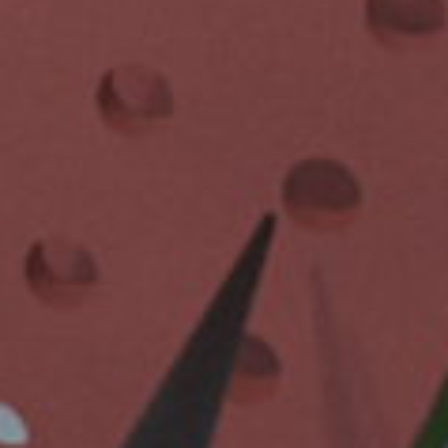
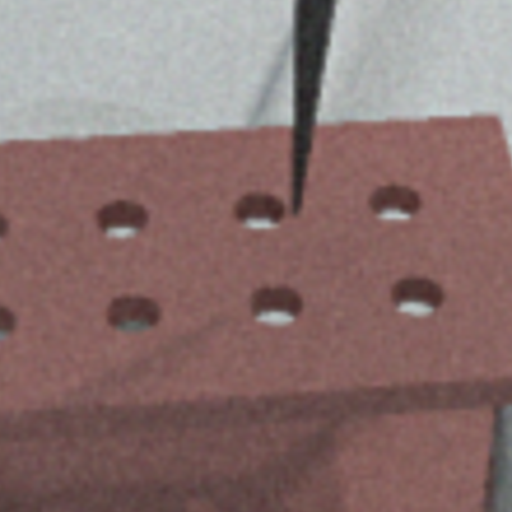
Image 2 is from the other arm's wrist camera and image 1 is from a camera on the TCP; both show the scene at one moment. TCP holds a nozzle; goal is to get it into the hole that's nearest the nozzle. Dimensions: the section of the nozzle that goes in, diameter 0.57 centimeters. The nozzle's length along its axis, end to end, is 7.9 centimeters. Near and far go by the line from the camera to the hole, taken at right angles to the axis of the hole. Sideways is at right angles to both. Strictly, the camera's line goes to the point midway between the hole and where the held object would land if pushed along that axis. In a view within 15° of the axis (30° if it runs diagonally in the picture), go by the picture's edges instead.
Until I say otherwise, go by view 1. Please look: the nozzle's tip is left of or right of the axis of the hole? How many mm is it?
Left, 2.9 mm

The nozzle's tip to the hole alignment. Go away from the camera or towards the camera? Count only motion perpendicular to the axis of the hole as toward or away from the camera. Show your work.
View 1: leading end at (270, 218), hole at (322, 196)
View 2: leading end at (295, 213), hole at (276, 304)
Let g be the gap along the axis, d the offset away from view 1's camera, and s the offset to the right in view 1
s ≈ -2.9 mm
In view 1 it looks 3.2 mm out along the axis: 0.46 g + 0.89 d + 0.02 s = 3.2
In view 2 it looks 10.9 mm out along the axis: 0.73 g - 0.08 d - 0.68 s = 10.9
Solving: g = 12.0 mm, d = -2.5 mm
So: Away

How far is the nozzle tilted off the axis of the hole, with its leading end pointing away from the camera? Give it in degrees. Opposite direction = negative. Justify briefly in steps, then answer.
If it were straight, the nozzle would be seen about 28° from end-on
It's seen about 26° from end-on
Its back end leans 28 - 26 = 2° towards the camera, so its leading end points away from the camera
So: 2

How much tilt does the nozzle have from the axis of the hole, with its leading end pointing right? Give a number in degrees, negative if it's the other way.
-1

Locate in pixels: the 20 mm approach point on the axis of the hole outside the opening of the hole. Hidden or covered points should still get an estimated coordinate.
(268, 313)

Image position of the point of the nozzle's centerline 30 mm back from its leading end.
(180, 420)

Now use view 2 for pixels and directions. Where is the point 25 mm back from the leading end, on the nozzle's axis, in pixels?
(311, 45)

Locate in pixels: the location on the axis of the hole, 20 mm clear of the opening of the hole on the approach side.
(279, 177)

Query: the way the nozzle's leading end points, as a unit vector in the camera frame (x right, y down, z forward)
[-0.10, 0.64, 0.76]

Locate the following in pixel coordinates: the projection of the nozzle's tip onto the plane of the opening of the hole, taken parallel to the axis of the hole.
(292, 286)

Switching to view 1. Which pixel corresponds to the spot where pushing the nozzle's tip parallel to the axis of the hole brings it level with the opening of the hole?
(302, 155)
